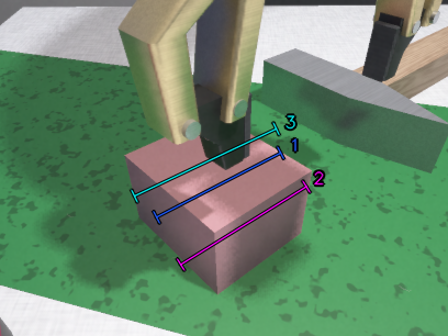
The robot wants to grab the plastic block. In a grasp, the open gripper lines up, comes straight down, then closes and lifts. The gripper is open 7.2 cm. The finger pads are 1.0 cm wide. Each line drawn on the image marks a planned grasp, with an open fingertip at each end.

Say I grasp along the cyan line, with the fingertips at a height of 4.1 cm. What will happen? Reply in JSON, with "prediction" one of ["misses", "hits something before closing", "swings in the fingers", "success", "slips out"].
{"prediction": "misses"}
